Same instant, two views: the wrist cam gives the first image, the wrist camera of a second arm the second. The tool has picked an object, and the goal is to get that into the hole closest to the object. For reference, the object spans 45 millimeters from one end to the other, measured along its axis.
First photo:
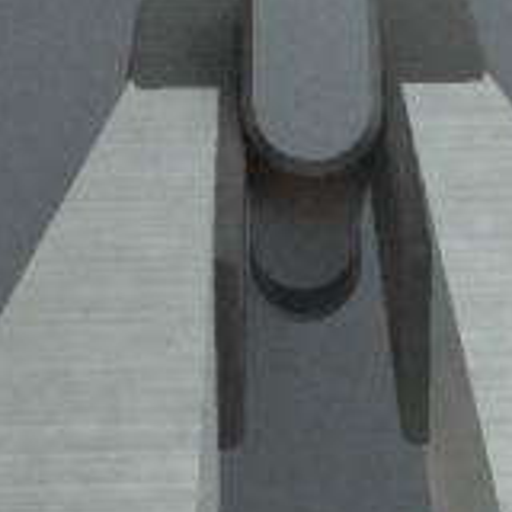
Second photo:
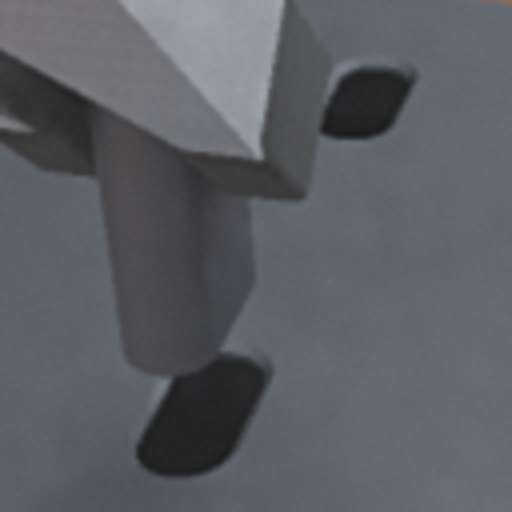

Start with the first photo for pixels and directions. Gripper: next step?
It's lined up and straight, so slide it straight in.
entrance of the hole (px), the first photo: (299, 202)
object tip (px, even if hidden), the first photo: (301, 175)
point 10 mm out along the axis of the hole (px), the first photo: (301, 179)
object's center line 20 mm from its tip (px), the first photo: (304, 119)
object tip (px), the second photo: (191, 319)
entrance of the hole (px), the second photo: (201, 405)
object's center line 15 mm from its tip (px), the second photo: (178, 198)
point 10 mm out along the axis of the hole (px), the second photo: (193, 333)
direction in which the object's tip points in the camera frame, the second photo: [0.03, 0.75, 0.66]
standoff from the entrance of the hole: 12.0 mm
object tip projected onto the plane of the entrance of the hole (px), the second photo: (201, 406)
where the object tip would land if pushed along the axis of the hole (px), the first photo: (299, 203)
